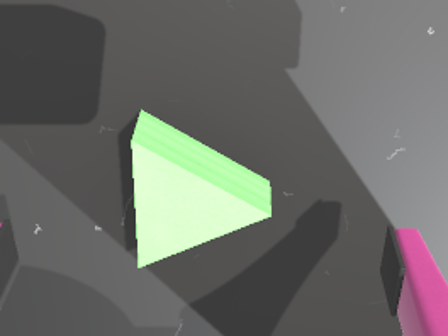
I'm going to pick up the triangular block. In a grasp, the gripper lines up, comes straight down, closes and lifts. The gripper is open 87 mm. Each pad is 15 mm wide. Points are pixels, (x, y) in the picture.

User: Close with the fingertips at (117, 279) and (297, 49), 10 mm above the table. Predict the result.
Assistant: It's held firmly, and lifts cleanly.
